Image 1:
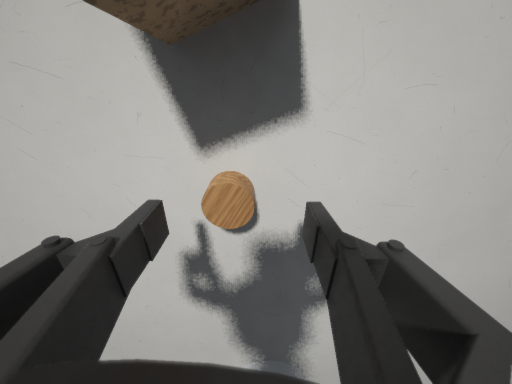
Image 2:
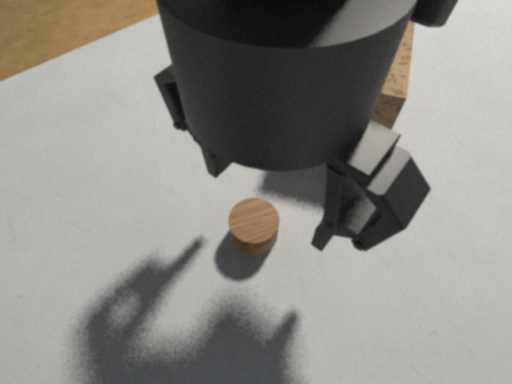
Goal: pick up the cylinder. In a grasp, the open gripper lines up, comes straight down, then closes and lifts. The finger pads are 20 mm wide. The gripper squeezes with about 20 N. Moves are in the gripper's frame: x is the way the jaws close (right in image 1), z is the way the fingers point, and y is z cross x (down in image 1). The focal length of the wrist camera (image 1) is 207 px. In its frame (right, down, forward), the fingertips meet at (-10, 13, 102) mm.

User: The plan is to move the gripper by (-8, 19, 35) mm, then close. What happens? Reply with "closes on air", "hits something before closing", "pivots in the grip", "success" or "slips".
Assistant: success
